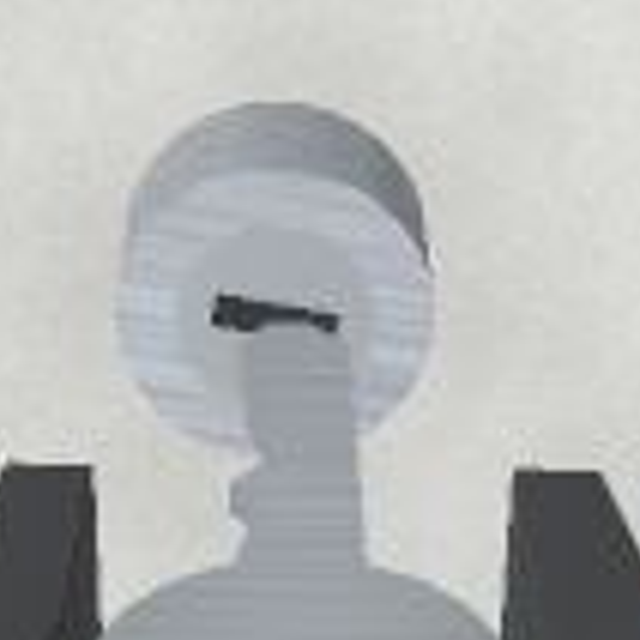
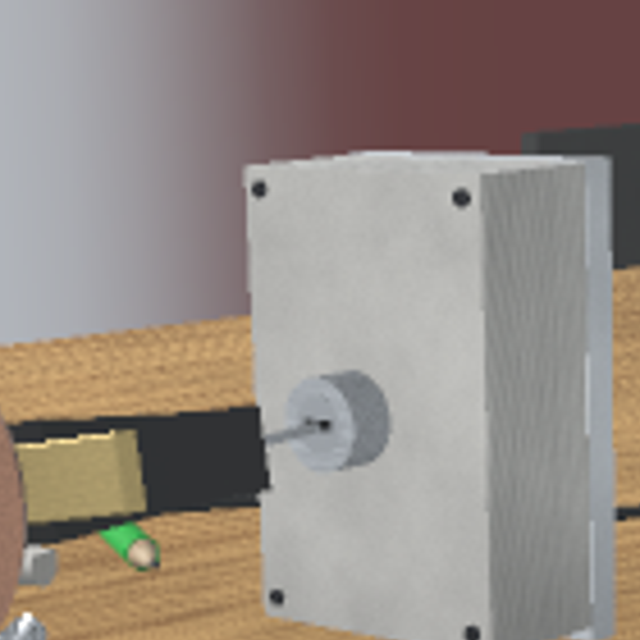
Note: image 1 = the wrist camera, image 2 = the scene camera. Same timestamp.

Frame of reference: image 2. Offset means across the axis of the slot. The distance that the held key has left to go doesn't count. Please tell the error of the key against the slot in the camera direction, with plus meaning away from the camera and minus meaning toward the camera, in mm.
-0.9 mm

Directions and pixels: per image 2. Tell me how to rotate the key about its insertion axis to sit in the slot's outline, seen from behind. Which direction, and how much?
Clockwise, 11 degrees

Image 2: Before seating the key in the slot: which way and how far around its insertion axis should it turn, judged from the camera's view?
clockwise 11°

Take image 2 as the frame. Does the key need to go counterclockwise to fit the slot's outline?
No
